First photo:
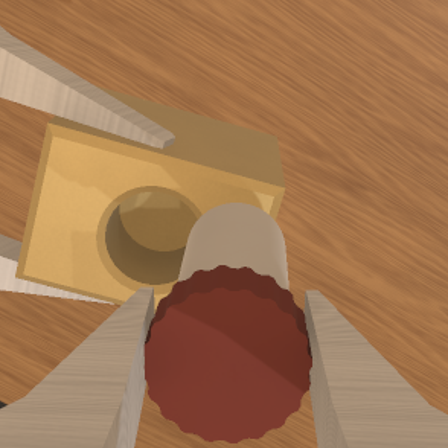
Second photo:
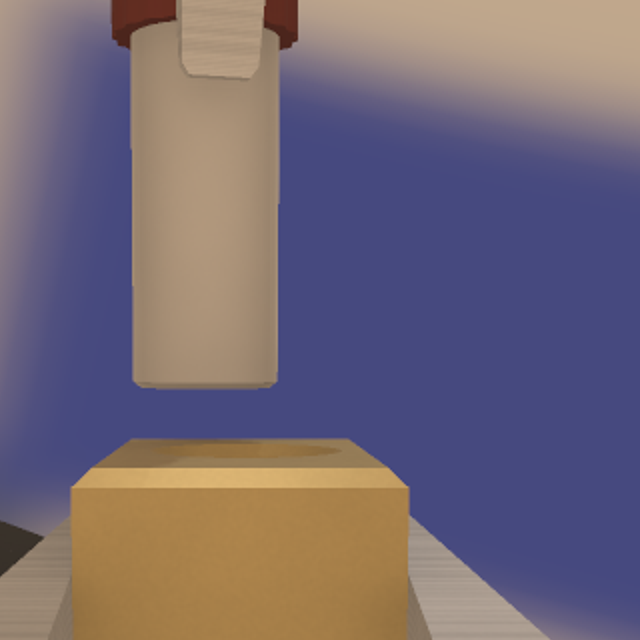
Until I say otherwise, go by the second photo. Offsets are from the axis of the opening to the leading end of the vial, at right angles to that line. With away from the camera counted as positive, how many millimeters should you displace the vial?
-20.4 mm
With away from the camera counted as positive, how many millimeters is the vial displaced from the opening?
20.4 mm
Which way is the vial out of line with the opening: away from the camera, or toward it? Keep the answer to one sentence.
It is out of line away from the camera.
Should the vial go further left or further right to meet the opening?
right
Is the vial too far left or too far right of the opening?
left
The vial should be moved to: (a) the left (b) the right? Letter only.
b
